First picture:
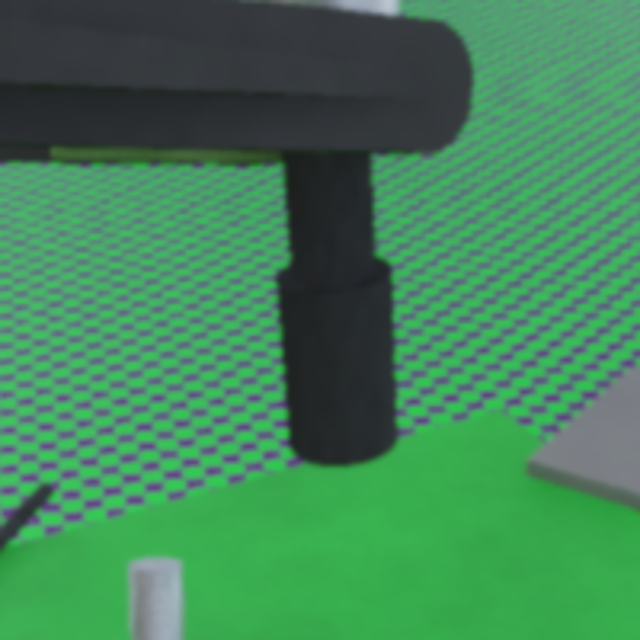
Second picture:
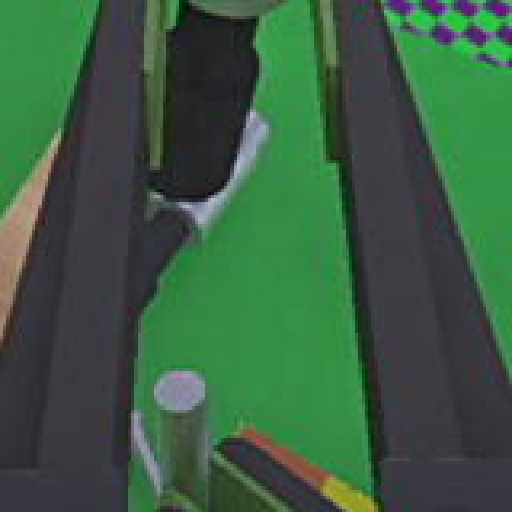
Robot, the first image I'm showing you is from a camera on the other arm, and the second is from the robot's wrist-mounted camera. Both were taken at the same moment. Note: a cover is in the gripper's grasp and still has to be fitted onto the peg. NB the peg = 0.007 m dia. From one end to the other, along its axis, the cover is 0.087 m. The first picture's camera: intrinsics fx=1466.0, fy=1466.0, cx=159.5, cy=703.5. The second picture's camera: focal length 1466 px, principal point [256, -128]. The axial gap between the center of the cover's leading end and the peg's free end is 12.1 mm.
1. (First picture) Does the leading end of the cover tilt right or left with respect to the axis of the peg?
Right
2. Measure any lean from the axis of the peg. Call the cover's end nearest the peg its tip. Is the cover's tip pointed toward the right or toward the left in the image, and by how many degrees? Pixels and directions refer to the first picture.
Toward the right, 5°
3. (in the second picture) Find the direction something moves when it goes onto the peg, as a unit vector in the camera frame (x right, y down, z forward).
[0.01, 0.88, 0.48]
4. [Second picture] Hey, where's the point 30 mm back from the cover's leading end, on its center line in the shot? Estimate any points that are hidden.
[214, 33]
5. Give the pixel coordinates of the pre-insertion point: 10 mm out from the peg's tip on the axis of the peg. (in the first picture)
[153, 486]
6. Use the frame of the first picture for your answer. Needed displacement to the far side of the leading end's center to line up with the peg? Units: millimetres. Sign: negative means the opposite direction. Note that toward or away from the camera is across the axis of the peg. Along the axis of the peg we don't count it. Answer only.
-21
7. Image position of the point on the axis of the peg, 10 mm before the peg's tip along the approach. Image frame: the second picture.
[176, 336]
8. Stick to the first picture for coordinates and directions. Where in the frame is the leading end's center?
[343, 443]
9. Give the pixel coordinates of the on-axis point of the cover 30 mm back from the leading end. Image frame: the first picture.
[331, 226]
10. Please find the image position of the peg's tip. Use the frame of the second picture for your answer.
[179, 390]
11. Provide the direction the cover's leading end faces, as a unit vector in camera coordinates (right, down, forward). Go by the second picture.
[-0.17, 0.71, 0.68]
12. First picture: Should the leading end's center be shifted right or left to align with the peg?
Left
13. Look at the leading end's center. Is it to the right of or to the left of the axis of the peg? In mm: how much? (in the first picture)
Right, 25 mm
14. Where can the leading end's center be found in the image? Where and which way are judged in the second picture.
[184, 161]
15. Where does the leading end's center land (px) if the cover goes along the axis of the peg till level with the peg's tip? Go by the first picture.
[342, 530]
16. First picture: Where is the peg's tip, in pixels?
[155, 564]
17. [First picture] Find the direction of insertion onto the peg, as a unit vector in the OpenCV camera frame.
[0.03, 0.95, 0.30]
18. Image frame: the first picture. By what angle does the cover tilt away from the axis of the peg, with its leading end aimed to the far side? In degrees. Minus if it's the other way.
18
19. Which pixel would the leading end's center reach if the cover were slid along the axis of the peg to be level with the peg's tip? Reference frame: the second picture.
[187, 223]
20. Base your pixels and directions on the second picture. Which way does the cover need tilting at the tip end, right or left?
Right
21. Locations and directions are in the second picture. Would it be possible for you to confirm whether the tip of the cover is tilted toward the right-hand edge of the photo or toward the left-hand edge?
It is tilted toward the left-hand edge.
